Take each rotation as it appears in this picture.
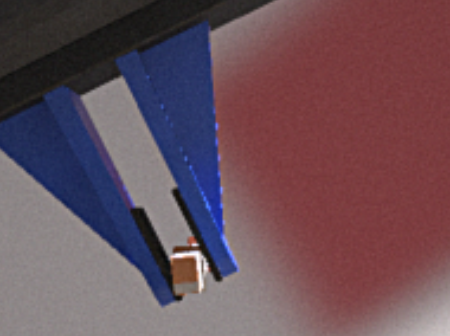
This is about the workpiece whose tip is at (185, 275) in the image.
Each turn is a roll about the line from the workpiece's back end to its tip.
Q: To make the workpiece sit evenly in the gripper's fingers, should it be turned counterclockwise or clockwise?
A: Counterclockwise
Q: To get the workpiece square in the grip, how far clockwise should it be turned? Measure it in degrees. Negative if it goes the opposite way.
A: -20
